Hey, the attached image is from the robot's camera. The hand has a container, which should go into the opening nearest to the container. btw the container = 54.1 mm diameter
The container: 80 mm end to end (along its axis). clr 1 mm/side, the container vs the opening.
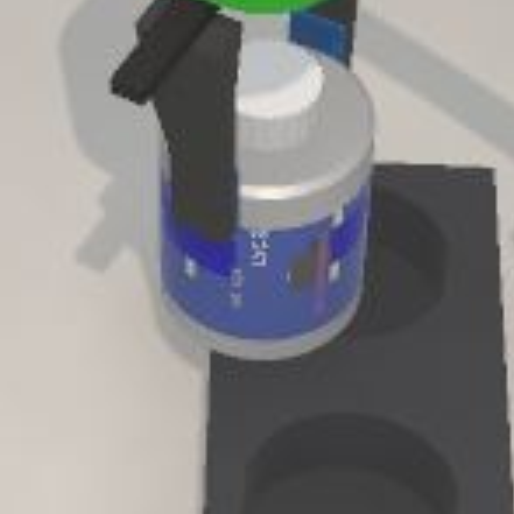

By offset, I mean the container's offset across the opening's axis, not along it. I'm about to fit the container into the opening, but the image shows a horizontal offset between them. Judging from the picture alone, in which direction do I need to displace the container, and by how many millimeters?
Right, 23 mm.

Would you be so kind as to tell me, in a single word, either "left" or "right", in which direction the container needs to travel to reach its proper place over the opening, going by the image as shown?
right

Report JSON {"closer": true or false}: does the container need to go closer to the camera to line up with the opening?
{"closer": false}

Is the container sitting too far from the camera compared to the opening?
No
